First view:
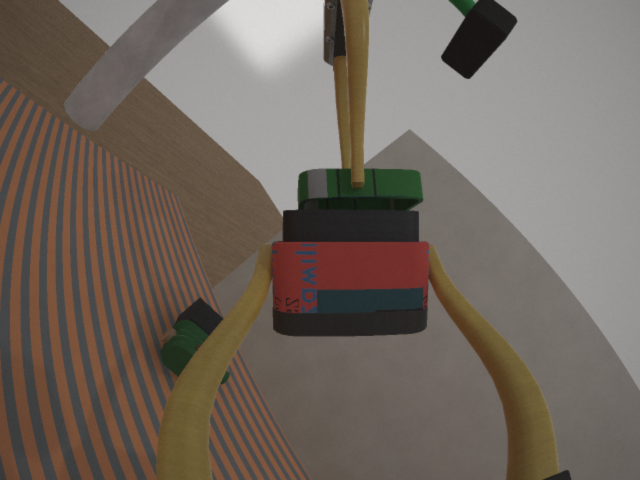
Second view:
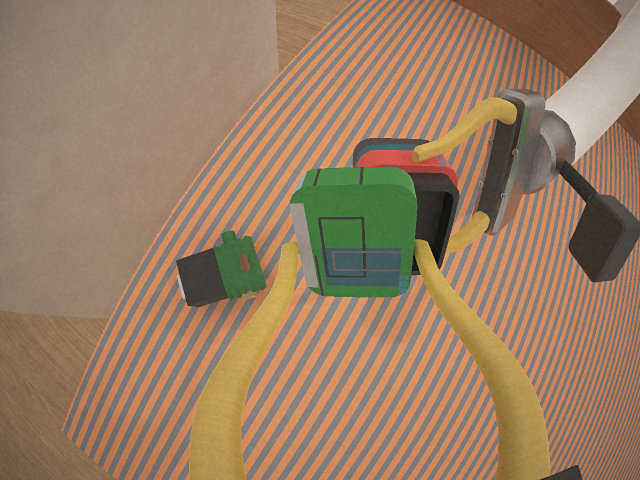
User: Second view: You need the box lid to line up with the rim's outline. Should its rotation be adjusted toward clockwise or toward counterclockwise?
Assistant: It should be adjusted toward clockwise.

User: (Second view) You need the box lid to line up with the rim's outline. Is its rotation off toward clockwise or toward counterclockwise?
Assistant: It's off toward counterclockwise.

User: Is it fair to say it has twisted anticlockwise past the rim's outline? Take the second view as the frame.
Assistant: Yes

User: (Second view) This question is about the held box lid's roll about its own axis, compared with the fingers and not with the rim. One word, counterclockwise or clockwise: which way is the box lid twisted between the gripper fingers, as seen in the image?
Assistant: counterclockwise

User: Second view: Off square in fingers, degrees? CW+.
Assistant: -5°

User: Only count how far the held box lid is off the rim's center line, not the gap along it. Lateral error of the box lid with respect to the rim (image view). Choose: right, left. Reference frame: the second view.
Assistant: Left

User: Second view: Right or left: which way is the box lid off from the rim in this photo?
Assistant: It's off to the left.

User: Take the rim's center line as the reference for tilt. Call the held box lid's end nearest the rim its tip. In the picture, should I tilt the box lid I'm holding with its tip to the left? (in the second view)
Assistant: Yes

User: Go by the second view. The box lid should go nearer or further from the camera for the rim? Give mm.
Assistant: Further, 14.0 mm.

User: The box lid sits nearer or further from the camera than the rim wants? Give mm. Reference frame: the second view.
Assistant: Nearer, 14.0 mm.
